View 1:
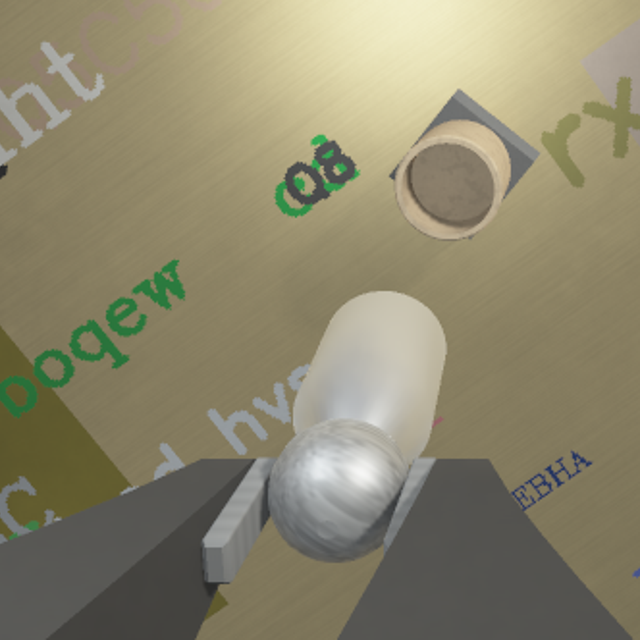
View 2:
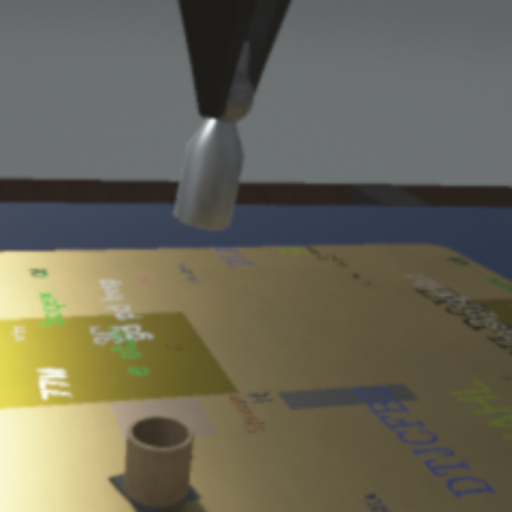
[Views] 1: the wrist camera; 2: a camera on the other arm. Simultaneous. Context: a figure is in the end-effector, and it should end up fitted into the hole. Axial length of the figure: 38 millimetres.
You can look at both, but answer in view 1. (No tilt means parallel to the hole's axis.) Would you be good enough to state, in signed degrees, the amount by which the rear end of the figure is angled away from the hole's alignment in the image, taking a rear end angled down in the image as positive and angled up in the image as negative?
+5°

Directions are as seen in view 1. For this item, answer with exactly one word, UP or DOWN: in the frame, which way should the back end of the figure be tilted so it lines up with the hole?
UP

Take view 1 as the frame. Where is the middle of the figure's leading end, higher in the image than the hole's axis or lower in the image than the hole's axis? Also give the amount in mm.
Lower, 5.9 mm

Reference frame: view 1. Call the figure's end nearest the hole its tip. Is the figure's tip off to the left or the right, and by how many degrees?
The left, 3°
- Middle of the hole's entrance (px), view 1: (448, 189)
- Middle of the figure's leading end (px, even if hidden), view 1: (386, 345)
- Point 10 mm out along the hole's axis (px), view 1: (439, 201)
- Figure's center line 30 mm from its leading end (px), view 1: (343, 481)
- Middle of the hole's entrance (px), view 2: (160, 432)
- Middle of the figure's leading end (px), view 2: (201, 220)
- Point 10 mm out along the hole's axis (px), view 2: (163, 401)
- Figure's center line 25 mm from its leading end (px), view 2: (221, 122)
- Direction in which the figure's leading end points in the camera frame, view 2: [-0.20, 0.90, 0.38]
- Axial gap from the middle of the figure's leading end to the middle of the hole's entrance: 63.7 mm
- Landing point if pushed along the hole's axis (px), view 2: (181, 435)
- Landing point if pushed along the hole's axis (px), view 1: (455, 221)

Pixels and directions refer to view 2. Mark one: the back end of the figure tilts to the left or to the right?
right

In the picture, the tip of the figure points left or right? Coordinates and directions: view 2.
left
